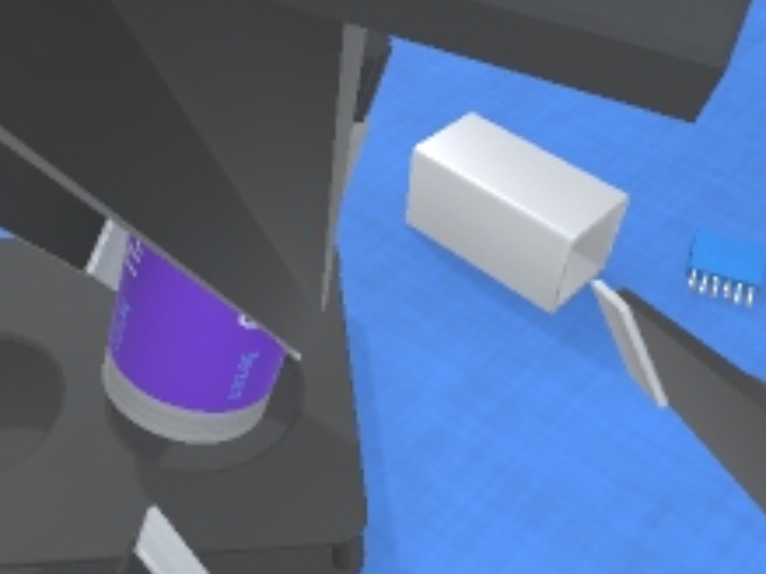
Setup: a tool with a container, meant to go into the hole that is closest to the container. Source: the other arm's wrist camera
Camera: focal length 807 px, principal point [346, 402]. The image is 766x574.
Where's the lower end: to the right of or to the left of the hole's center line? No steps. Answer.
Left
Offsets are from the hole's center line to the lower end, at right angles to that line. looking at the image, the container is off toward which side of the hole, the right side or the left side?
the left side
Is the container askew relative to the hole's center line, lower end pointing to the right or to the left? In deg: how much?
20° left
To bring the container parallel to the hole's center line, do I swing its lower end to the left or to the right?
Right
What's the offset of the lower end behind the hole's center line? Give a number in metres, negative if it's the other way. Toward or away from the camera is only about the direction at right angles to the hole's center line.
-0.0045
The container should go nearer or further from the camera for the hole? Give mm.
Further, 4.5 mm.
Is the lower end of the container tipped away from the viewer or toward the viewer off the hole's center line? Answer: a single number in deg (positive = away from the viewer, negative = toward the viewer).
-6
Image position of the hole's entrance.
[206, 391]
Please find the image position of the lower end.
[185, 389]
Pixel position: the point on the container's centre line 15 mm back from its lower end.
[199, 340]
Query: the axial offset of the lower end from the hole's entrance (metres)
0.0073
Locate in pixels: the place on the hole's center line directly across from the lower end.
[202, 371]
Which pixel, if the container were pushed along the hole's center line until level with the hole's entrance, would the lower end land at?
[189, 409]
